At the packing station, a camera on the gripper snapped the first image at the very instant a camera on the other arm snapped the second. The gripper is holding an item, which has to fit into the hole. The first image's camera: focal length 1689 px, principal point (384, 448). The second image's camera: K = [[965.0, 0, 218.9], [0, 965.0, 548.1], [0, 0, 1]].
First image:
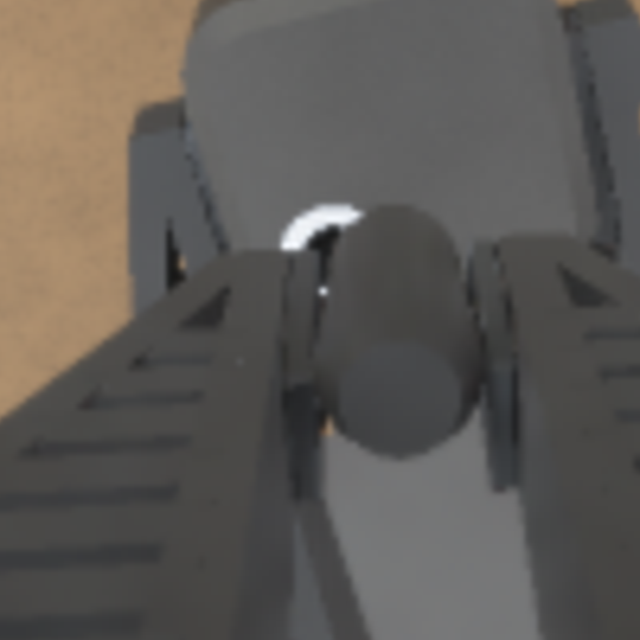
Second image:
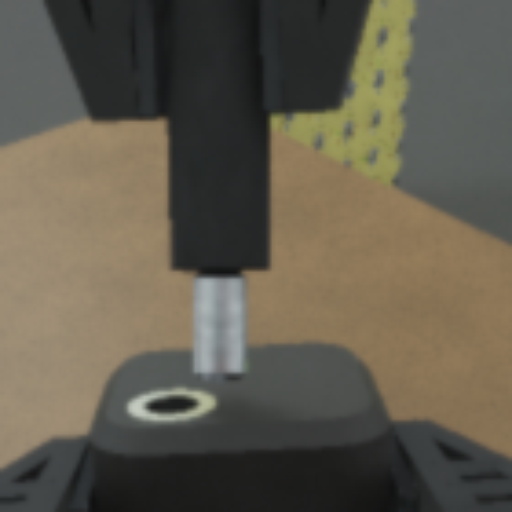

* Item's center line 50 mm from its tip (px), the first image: (399, 388)
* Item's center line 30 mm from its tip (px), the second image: (218, 64)
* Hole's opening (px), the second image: (171, 405)
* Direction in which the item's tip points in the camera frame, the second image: [0.01, 0.97, 0.24]

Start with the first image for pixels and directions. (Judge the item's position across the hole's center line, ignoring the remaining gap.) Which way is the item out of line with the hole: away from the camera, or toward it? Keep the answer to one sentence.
It is out of line toward the camera.

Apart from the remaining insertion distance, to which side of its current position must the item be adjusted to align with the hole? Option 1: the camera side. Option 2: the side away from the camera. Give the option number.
2
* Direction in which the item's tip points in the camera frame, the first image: [0.00, -0.27, 0.96]
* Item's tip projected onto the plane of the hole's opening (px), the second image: (222, 400)
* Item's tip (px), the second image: (221, 380)

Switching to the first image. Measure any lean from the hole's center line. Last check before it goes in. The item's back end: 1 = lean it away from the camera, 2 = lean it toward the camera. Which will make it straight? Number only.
1

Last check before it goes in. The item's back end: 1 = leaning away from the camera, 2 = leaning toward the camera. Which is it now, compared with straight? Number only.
2
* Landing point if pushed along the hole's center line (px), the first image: (393, 236)
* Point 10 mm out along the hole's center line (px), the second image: (164, 309)
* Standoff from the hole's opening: 2.3 mm
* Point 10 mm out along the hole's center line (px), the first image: (334, 307)

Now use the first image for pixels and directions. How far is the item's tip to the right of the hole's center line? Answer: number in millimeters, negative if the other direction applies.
+5.0
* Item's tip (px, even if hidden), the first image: (394, 247)
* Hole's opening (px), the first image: (335, 256)
